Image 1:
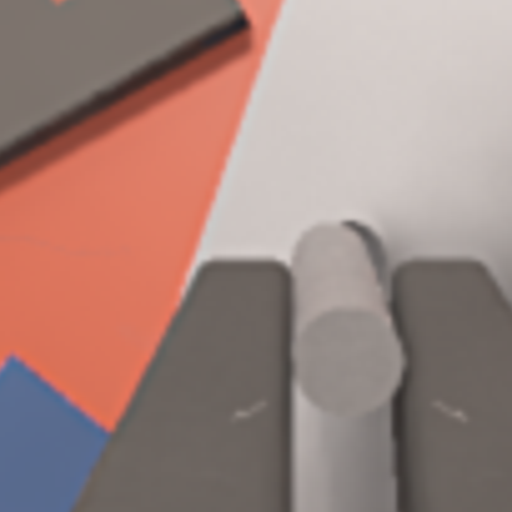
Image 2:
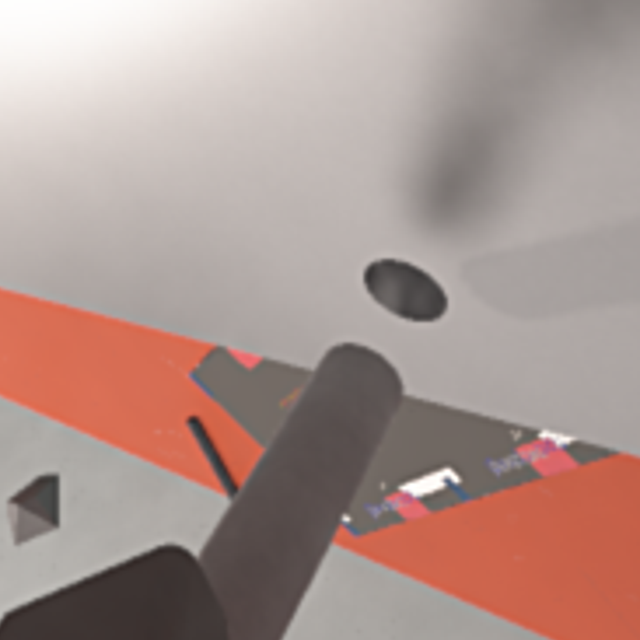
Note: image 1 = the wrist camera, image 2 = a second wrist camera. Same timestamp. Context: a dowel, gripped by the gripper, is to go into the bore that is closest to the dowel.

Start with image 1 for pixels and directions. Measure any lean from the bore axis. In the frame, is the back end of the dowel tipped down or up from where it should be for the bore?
down
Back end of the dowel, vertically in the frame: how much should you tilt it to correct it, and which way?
8.1°, up
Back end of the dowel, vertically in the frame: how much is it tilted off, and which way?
8.1°, down
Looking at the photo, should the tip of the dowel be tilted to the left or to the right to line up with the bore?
To the right.
